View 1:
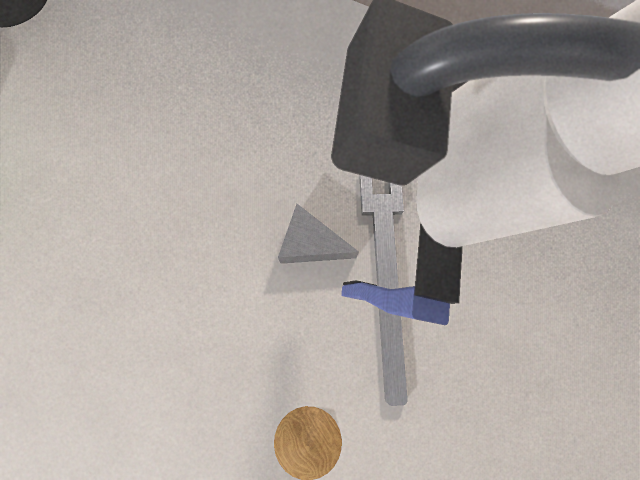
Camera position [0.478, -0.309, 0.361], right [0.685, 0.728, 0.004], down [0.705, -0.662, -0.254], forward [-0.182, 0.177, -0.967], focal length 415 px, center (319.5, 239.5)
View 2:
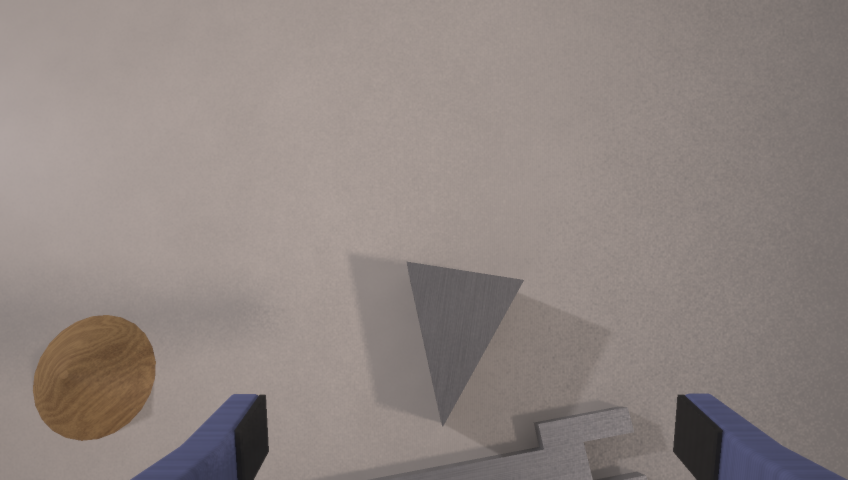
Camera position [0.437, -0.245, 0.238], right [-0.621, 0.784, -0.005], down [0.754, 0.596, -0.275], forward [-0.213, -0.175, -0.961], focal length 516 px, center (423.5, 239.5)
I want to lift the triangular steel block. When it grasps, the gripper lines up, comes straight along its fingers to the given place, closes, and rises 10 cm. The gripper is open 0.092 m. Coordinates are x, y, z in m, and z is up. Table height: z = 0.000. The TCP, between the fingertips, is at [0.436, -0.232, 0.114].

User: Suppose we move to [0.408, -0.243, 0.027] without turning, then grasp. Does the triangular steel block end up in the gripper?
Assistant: No.

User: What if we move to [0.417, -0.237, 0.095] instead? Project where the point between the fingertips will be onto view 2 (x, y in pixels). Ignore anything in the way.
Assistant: [492, 347]

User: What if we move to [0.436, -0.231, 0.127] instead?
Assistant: [483, 427]

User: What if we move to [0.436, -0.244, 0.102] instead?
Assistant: [428, 388]

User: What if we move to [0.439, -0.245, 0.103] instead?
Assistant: [419, 394]

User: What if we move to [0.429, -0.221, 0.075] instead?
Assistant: [503, 418]
